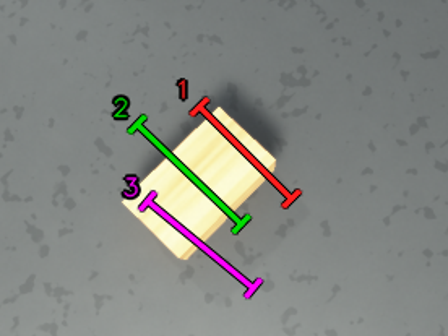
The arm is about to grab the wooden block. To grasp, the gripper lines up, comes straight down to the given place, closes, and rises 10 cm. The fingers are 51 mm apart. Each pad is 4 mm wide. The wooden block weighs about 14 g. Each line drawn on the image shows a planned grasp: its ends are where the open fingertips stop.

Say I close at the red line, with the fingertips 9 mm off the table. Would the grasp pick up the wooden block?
Yes
